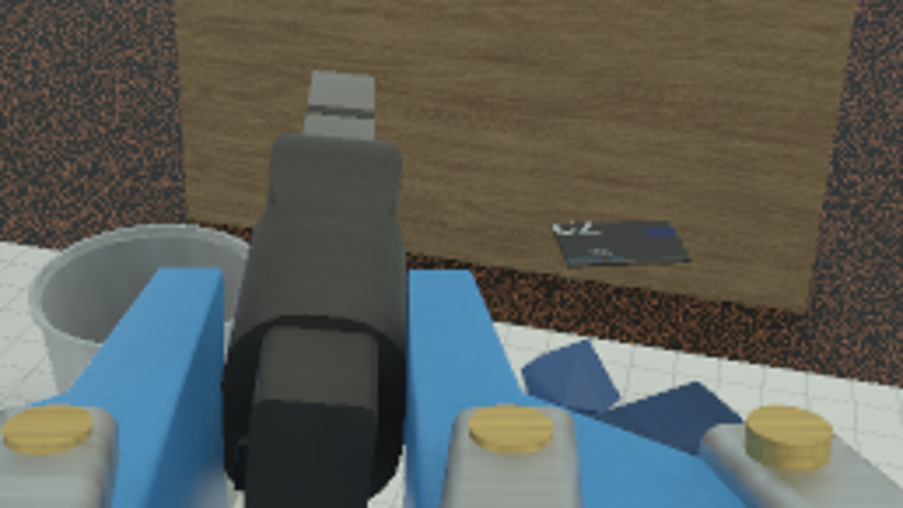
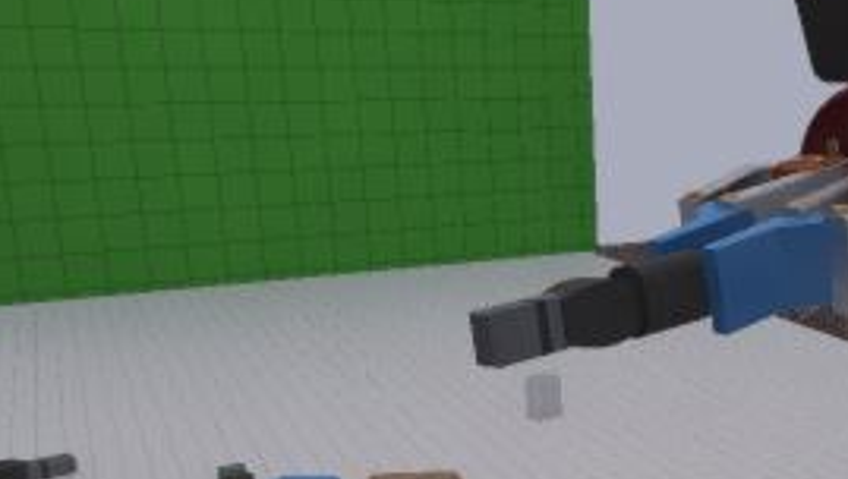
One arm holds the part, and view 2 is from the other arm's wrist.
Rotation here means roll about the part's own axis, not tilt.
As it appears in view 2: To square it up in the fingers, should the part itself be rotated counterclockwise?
No
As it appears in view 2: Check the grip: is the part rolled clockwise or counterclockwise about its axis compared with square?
Counterclockwise
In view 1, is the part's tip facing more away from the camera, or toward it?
Away
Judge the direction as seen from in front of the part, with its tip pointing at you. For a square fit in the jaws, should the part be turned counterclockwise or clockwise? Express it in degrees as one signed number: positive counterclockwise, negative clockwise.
-5.5
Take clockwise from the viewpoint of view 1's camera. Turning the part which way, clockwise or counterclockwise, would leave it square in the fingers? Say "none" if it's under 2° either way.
Counterclockwise
